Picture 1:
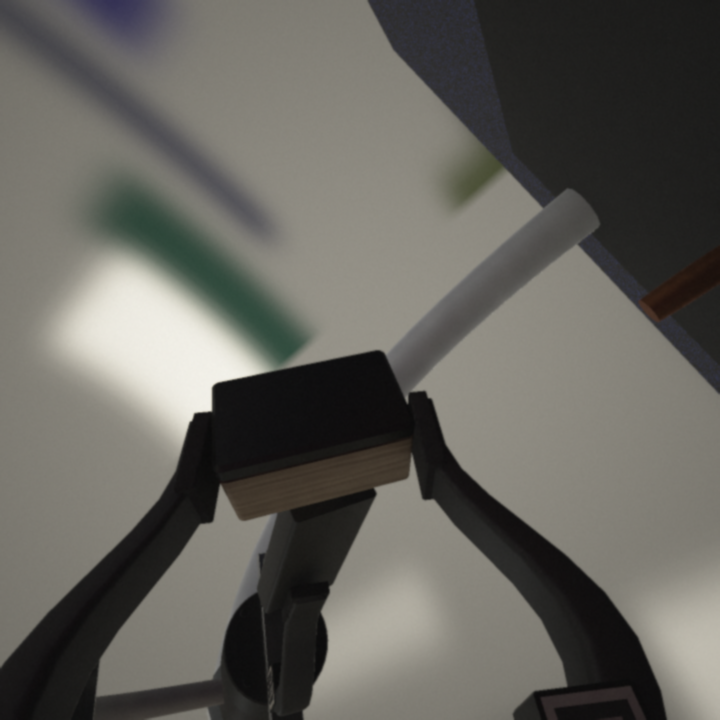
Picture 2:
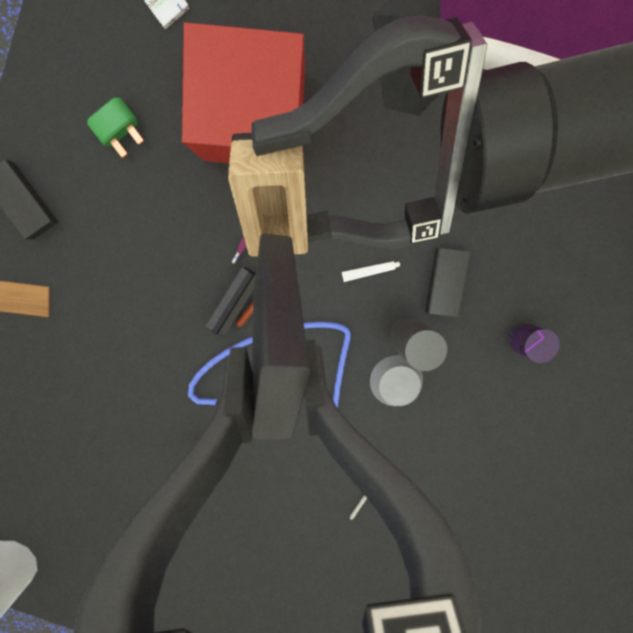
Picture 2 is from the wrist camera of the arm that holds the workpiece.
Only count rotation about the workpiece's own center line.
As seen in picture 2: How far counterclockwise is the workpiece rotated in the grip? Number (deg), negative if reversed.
-14
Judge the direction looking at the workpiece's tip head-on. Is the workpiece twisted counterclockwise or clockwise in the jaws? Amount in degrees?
14° counterclockwise
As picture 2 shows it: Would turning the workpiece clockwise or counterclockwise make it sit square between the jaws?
Counterclockwise
